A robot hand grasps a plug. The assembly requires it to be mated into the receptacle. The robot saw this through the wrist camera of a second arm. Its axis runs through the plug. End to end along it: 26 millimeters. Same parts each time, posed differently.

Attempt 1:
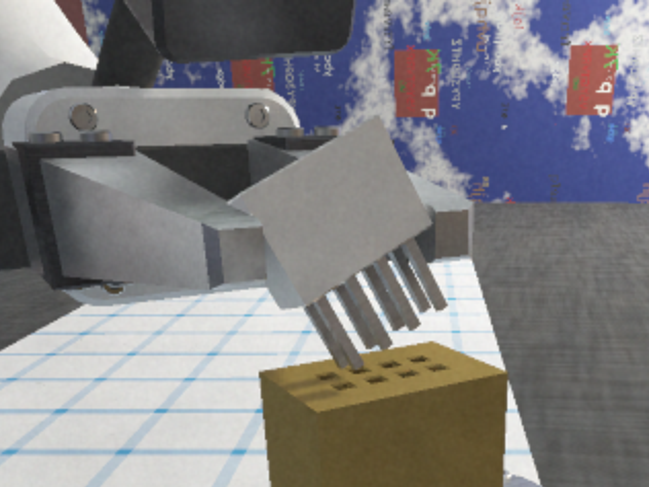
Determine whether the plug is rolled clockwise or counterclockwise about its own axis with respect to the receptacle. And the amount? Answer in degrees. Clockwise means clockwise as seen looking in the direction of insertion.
clockwise, 1.1 degrees
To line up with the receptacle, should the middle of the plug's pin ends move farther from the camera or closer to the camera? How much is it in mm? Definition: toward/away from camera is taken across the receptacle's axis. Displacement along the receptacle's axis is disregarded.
closer, 0.7 mm
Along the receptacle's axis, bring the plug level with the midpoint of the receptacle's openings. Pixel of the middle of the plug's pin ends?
(394, 369)

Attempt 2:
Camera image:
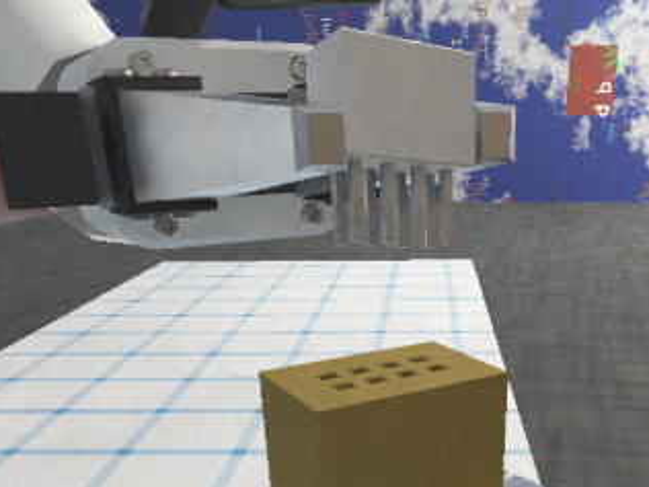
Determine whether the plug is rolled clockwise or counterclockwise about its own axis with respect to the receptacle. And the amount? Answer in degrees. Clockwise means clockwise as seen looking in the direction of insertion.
counterclockwise, 0.1 degrees
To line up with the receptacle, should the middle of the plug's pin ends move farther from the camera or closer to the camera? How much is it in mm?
closer, 11.3 mm
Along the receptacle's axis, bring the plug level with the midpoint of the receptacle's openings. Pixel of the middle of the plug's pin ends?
(396, 349)

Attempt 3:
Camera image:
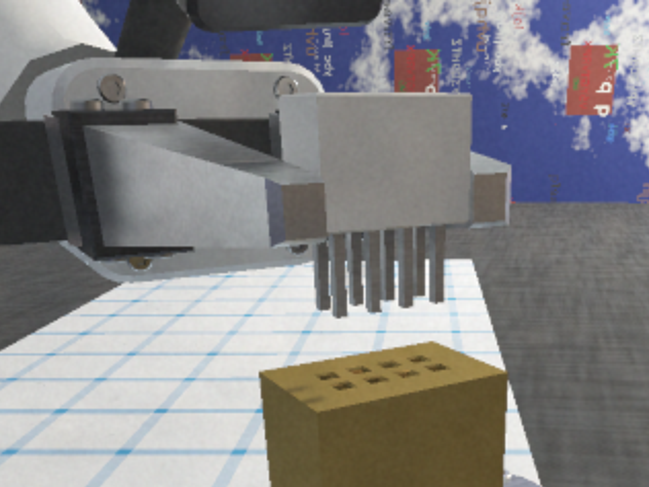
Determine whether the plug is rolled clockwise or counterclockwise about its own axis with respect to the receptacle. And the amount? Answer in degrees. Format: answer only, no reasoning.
0.0 degrees
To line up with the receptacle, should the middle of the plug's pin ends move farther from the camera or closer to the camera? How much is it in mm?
0.0 mm
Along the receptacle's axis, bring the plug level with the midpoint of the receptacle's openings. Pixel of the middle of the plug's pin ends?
(382, 371)

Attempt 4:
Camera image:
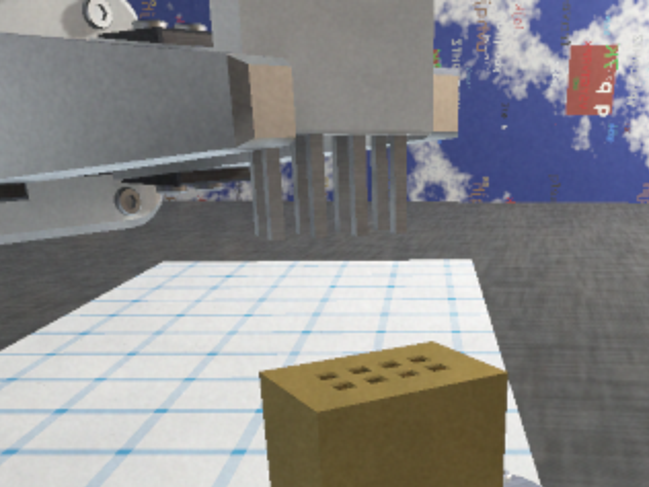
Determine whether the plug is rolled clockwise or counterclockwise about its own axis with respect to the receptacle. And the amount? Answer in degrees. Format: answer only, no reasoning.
clockwise, 4.3 degrees
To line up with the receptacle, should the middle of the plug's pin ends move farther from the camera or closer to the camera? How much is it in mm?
farther, 10.8 mm
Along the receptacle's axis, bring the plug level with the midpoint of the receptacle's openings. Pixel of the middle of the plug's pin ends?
(340, 398)

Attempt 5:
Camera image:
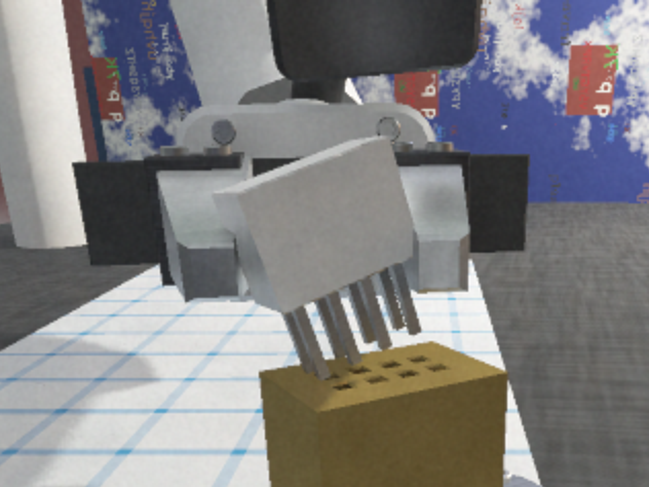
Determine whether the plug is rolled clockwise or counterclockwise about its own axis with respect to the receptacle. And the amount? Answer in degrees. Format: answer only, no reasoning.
clockwise, 2.0 degrees
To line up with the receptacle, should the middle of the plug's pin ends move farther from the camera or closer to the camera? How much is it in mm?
closer, 1.1 mm
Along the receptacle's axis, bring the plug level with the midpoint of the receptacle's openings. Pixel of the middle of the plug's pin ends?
(363, 369)

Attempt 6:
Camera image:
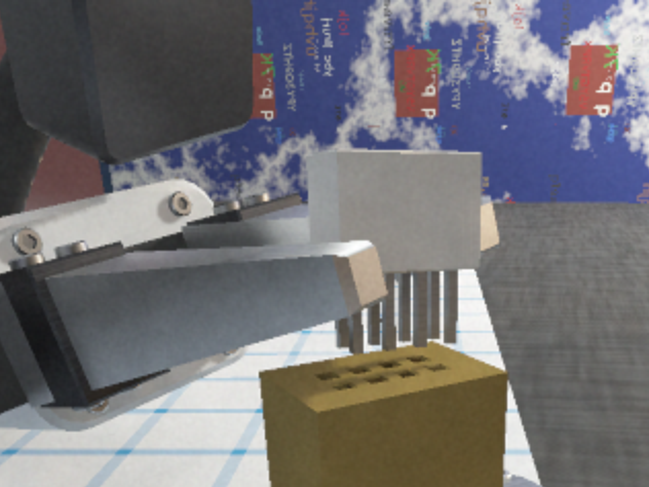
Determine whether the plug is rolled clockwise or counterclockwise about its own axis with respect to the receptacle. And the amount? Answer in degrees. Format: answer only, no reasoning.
clockwise, 3.8 degrees
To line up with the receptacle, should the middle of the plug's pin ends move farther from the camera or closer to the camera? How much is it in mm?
closer, 4.3 mm
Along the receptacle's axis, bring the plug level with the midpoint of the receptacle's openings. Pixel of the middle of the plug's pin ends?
(397, 362)

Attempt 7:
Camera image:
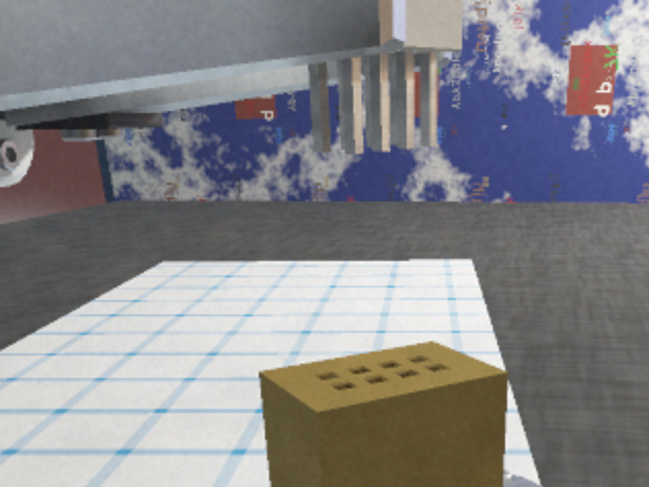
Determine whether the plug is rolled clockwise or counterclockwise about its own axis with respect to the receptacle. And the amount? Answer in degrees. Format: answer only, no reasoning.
counterclockwise, 22.5 degrees
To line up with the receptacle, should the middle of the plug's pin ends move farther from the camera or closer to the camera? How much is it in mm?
farther, 0.1 mm
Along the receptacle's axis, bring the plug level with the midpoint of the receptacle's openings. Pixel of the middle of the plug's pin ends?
(383, 371)
